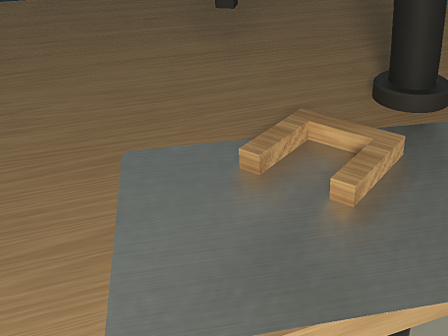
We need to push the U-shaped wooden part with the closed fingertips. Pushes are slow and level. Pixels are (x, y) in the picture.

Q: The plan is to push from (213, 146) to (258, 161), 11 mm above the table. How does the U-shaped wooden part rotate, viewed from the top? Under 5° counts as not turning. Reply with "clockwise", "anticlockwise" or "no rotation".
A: anticlockwise

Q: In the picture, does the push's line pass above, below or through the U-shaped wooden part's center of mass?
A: Below it

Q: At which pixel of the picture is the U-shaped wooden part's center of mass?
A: (329, 147)
